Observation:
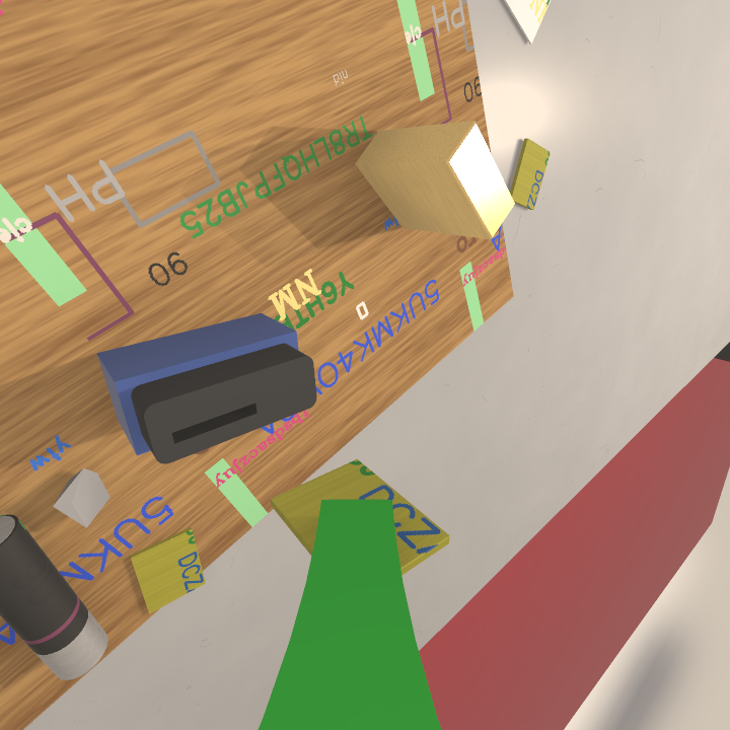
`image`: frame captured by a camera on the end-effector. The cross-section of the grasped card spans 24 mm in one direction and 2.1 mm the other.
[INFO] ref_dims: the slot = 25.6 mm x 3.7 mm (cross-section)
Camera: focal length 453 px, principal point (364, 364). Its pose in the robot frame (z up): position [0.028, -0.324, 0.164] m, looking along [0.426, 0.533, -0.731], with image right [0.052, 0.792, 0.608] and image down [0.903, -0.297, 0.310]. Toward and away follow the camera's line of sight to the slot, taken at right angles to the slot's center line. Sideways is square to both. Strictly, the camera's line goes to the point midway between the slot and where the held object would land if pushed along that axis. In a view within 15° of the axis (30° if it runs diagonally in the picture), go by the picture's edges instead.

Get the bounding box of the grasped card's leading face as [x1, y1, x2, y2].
[270, 458, 356, 505]
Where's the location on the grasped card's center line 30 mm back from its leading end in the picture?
(398, 562)
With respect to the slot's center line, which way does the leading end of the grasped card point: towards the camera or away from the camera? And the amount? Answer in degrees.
towards, 1.3°
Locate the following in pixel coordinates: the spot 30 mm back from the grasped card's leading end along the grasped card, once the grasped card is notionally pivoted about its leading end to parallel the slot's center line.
(399, 558)
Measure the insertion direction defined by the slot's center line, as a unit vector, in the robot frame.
[0.00, 0.00, -1.00]
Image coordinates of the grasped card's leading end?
(316, 480)
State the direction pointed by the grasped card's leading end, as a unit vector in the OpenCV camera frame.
[-0.60, -0.34, 0.72]
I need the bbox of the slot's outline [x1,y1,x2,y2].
[171, 402, 257, 443]
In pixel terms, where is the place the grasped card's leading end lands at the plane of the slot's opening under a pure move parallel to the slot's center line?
(242, 411)
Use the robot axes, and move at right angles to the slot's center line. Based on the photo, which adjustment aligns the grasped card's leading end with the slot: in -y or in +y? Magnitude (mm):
-y, 8.3 mm
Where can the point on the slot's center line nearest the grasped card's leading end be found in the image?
(285, 497)
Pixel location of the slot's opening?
(216, 422)
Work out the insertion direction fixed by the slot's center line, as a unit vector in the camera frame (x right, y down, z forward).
[-0.61, -0.31, 0.73]
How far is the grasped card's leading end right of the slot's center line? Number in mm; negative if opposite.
7.5
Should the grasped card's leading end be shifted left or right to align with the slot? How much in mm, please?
left, 7.5 mm
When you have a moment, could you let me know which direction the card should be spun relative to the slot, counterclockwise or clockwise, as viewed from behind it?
Counterclockwise
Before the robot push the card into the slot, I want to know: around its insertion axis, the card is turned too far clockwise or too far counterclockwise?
Too far clockwise
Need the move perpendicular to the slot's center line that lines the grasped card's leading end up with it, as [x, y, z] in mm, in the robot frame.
[0.4, -8.3, 0.0]
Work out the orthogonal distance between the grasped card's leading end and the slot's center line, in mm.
8.3 mm
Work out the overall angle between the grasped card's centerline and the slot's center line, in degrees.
1.8°
